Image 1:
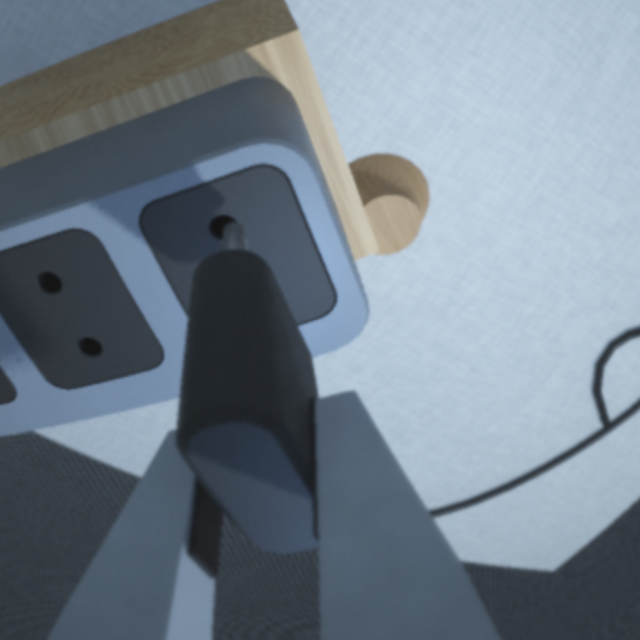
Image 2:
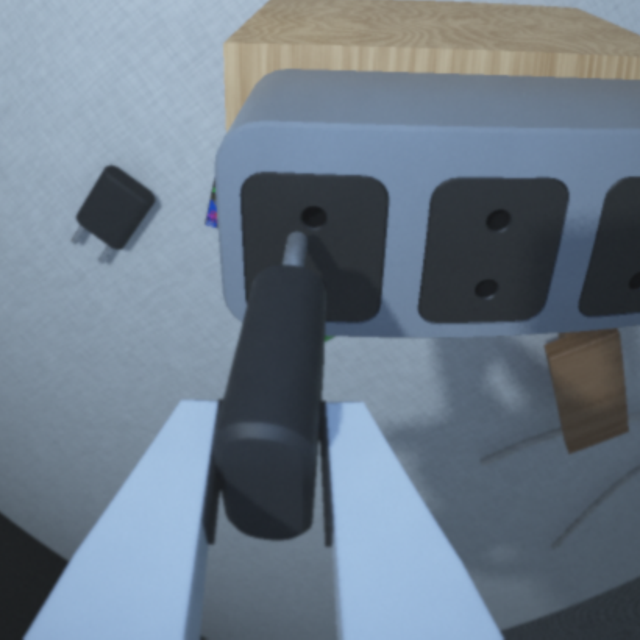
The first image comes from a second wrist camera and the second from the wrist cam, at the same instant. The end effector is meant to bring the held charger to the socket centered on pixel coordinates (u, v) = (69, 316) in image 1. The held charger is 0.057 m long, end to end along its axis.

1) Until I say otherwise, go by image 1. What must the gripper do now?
Shift the held charger 0.0363 m to the left and 0.0260 m away from the viewer. Then guide it straight in.

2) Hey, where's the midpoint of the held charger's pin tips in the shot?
[252, 269]

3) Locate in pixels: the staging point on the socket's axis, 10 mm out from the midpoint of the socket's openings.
[60, 343]

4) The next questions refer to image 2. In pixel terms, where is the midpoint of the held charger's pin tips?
[297, 275]

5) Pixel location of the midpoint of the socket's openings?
[492, 256]

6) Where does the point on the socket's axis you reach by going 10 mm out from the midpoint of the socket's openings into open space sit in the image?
[502, 280]

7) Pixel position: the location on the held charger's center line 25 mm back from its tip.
[286, 352]

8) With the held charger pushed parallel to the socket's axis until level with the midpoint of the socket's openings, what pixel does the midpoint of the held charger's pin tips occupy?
[300, 259]

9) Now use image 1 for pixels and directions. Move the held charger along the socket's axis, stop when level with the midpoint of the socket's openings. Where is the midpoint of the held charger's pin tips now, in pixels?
[251, 253]

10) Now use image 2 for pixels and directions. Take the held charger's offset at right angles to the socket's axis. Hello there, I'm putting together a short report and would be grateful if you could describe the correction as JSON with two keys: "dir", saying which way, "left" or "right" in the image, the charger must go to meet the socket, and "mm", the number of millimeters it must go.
{"dir": "right", "mm": 44.2}
